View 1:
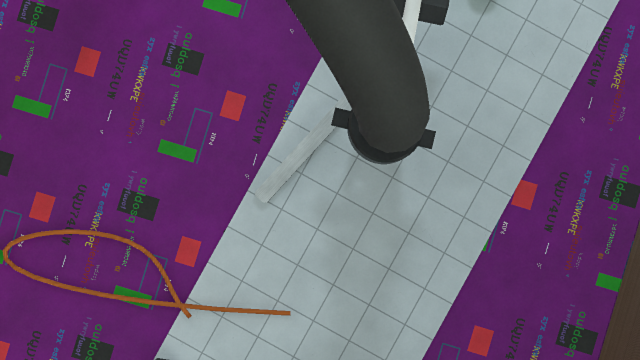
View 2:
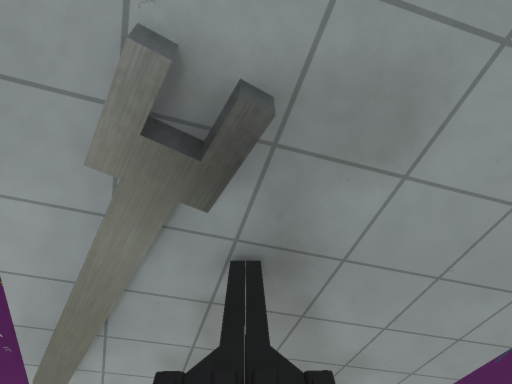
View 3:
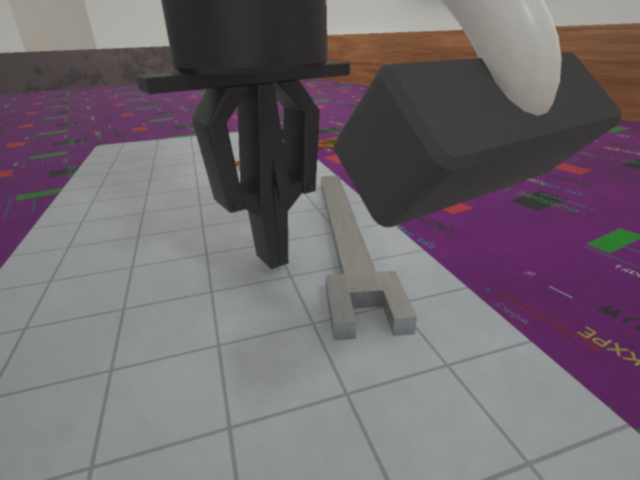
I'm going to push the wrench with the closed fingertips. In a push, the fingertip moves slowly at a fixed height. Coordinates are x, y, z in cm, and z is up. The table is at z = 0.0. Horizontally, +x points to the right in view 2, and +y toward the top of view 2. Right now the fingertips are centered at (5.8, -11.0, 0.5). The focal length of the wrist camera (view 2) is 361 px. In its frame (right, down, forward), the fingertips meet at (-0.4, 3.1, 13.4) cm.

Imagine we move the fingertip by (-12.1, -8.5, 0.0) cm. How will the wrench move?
It slides, and turns clockwise by about 10° (seen from above).

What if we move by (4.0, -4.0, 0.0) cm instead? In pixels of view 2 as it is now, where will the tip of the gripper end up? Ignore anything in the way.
(338, 328)
